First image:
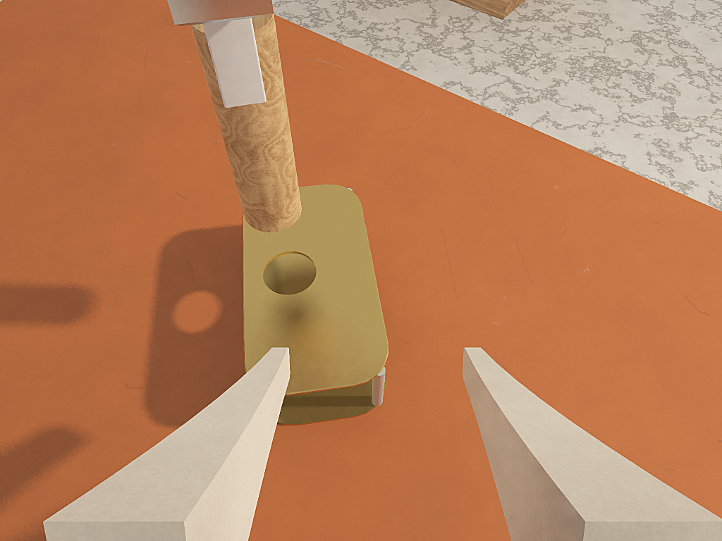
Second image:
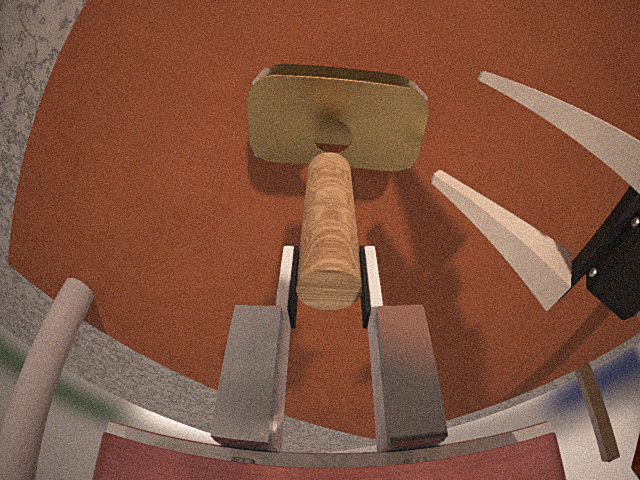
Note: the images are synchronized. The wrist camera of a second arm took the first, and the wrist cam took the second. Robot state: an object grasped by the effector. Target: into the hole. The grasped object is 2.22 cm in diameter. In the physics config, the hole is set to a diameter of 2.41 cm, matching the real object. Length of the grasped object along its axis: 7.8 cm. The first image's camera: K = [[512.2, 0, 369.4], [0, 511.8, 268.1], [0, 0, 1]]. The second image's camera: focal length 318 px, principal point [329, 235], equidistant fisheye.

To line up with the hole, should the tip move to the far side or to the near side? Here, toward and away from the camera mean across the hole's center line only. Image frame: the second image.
Near side
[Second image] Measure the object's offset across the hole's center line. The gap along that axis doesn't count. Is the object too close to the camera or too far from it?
Too far
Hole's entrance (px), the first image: [289, 272]
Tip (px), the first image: [273, 210]
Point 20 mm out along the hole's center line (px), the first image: [284, 244]
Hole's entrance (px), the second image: [333, 137]
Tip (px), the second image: [329, 171]
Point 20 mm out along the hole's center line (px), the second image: [333, 151]
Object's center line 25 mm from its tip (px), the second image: [329, 198]
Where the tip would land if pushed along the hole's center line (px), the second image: [329, 140]
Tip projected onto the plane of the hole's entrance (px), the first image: [285, 269]
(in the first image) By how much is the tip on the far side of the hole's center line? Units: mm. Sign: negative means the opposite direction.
2
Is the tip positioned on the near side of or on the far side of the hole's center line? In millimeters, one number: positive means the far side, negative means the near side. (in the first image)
2
